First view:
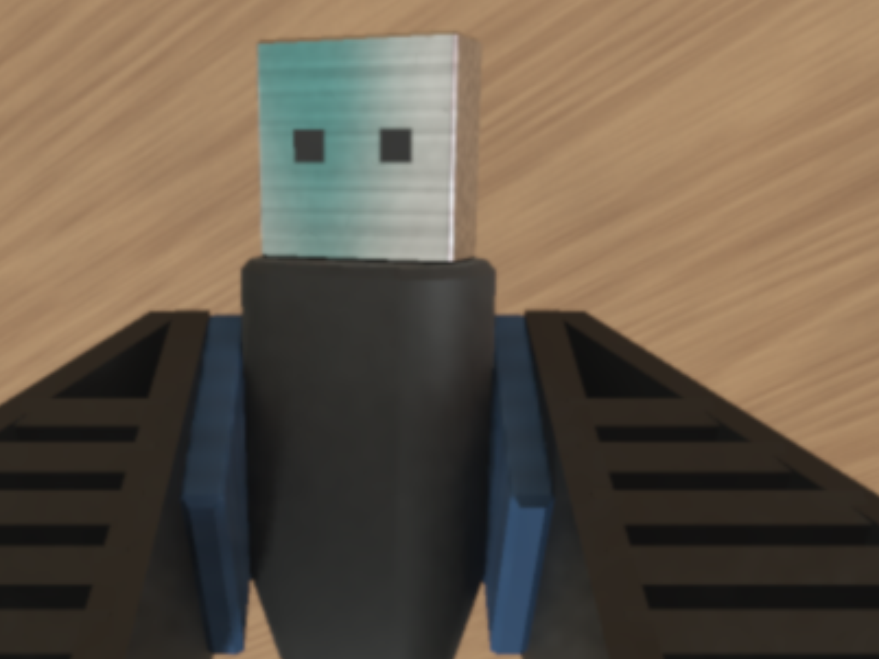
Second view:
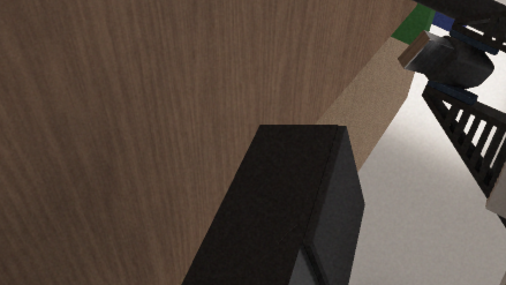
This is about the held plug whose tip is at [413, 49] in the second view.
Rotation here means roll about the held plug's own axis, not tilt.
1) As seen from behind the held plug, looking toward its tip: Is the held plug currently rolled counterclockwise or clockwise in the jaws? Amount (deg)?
counterclockwise, 24°
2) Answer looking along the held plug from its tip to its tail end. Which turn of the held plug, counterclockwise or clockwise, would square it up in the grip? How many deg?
counterclockwise, 24°
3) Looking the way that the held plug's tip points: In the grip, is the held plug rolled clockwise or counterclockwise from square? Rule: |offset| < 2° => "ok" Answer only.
counterclockwise
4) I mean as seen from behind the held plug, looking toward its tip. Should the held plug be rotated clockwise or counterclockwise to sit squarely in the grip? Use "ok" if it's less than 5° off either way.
clockwise
